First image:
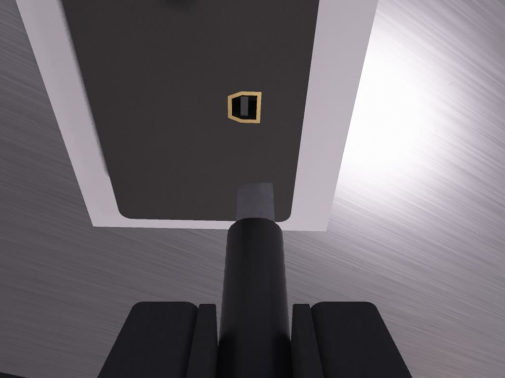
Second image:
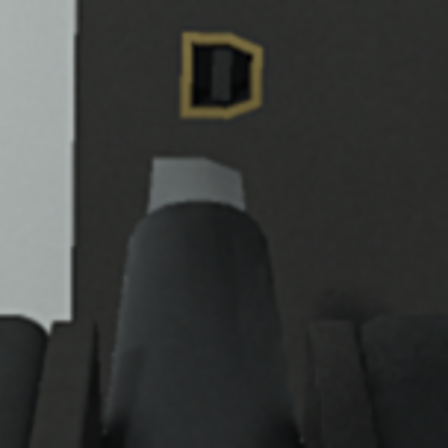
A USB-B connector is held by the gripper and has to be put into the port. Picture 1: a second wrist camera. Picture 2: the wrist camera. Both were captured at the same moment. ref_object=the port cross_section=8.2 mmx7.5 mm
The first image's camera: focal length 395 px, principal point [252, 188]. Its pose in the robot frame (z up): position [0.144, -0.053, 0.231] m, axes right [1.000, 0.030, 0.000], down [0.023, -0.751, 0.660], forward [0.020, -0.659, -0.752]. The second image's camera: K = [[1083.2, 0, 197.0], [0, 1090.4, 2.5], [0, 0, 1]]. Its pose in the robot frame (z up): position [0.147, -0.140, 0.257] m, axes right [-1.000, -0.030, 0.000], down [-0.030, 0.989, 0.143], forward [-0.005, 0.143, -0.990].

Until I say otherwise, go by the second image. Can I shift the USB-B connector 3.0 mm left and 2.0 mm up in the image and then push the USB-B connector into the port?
Not yet. That move goes the wrong way. Tilt the USB-B connector's tail end 3° up in the image, pivoting on its tip. Move the USB-B connector 3.0 mm right and 2.0 mm up in the image. Then slide it straight in.
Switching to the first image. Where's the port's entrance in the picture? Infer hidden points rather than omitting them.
[244, 107]
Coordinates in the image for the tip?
[255, 196]
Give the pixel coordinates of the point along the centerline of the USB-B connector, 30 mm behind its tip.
[254, 318]
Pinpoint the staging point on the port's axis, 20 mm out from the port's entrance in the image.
[243, 146]
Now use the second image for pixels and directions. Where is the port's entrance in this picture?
[221, 76]
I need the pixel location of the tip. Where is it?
[197, 203]
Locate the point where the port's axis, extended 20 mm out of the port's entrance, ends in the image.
[225, 116]
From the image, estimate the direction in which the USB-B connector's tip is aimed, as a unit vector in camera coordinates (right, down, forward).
[-0.01, -0.20, 0.98]
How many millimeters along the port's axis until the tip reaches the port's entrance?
41.9 mm
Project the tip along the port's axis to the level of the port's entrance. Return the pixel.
[197, 92]
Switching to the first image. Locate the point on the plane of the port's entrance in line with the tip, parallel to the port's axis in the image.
[254, 101]
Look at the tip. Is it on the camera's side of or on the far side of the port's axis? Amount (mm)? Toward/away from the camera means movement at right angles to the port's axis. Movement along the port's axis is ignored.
camera's side, 2.1 mm
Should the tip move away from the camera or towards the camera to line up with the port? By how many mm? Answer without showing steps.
away, 2.1 mm
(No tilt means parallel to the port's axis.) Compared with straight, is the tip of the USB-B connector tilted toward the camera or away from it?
The tip is tilted 3° away from the camera.
